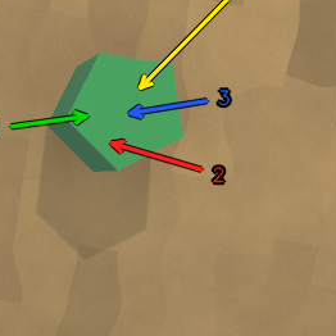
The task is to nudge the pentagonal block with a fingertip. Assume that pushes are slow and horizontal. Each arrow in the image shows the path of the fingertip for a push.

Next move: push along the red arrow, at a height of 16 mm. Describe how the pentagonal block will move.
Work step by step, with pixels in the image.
The push goes from (200, 169) to (112, 143).
In the image, it goes mostly left.
The center of mass is at (114, 112).
The push's line passes below the center of mass.
Pushing left, below the center of mass, turns it clockwise.
Answer: It slides, and turns clockwise by about 30° (seen from above).
